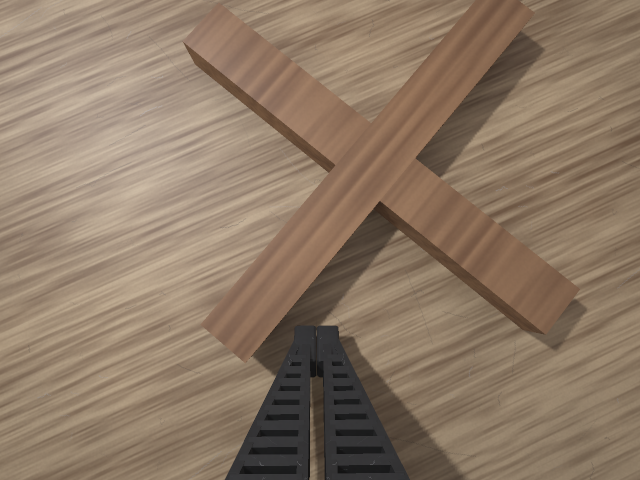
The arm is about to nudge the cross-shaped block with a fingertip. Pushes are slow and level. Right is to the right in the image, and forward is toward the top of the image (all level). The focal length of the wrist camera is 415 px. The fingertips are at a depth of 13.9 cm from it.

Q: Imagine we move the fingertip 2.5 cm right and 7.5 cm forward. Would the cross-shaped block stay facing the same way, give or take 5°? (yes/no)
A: yes

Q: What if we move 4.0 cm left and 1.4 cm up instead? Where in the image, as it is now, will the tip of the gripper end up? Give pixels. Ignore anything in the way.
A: (185, 339)

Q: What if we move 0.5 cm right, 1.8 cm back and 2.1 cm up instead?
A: (335, 408)

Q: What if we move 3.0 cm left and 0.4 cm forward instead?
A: (228, 321)

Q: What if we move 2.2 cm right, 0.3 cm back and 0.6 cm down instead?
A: (379, 340)
